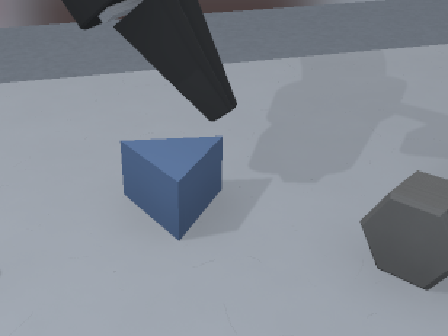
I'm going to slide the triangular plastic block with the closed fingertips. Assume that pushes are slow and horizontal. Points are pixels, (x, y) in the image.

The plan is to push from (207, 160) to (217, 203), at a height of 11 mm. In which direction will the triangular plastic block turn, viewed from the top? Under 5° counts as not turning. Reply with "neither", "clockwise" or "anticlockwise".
clockwise

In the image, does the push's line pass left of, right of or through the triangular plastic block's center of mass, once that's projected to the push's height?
Right of it

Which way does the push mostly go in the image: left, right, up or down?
down
